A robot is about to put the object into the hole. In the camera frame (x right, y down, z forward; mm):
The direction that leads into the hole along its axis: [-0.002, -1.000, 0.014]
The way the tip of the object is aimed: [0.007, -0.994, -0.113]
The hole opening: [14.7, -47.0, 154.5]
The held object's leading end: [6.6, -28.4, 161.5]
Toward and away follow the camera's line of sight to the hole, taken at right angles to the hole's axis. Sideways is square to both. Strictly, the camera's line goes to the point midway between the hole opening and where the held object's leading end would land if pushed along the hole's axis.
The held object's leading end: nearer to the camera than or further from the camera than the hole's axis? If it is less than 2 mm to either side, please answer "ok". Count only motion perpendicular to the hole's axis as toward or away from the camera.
Further
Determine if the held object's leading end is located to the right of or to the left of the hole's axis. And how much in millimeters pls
Left, 8.6 mm
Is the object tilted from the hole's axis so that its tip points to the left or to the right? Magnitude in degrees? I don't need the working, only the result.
Right, 1°
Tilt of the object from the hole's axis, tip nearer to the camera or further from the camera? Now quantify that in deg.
Nearer, 7°
